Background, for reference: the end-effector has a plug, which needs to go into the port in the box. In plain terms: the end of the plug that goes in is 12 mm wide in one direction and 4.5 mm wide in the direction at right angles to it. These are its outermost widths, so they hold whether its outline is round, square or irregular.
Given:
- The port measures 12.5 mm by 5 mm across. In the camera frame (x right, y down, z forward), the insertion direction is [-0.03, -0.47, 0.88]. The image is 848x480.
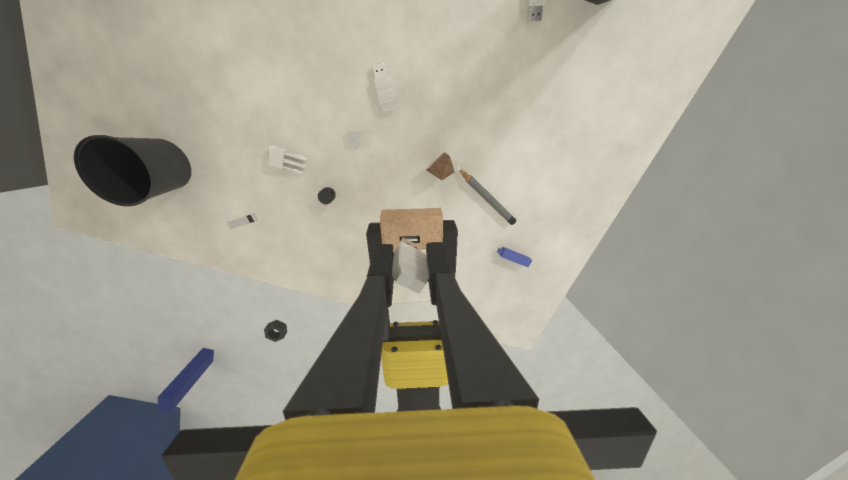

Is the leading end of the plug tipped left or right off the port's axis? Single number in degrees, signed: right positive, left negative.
0
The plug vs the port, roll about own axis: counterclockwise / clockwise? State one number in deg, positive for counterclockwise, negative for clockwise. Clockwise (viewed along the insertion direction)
-31
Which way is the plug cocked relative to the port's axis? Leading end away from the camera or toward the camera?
Away
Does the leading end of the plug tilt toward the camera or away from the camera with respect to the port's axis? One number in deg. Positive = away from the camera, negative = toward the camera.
6
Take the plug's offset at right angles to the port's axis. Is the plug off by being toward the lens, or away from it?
Toward the lens, 1.9 mm.
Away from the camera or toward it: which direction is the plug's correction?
Away from the camera.
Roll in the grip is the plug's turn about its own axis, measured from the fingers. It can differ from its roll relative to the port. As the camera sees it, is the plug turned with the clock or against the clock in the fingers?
with
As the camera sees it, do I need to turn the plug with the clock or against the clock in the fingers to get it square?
against
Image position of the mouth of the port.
(409, 239)
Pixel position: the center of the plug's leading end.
(410, 244)
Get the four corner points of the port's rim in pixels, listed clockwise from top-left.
(399, 236), (419, 235), (419, 242), (399, 243)
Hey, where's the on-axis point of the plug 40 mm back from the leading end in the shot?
(410, 278)
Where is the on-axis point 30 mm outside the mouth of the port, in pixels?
(410, 265)
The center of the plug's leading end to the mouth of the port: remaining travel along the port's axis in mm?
10.6 mm
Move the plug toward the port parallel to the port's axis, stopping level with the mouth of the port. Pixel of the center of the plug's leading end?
(409, 236)
